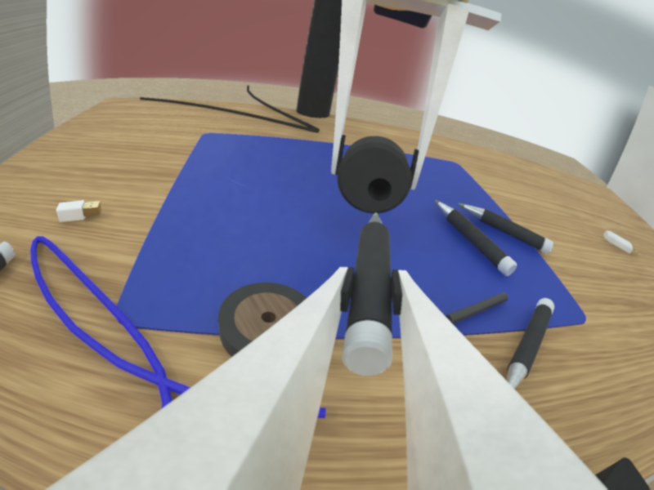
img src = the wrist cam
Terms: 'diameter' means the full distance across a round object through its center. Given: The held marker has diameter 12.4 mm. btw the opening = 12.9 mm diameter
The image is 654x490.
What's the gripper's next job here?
Move the held marker 2 mm right and 4 mm toward the camera. Then guide it straight in.
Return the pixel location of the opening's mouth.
(379, 189)
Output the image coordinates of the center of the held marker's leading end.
(375, 214)
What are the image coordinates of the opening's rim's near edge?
(380, 178)
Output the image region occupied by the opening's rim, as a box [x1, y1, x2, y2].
[367, 178, 391, 200]
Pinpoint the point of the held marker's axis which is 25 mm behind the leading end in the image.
(374, 236)
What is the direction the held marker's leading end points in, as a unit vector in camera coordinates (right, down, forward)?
[0.14, -0.46, 0.88]
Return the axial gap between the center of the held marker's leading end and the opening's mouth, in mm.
25
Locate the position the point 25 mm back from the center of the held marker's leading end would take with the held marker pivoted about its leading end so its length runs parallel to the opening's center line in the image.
(374, 236)
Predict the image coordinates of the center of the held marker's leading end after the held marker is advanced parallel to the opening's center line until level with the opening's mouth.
(376, 196)
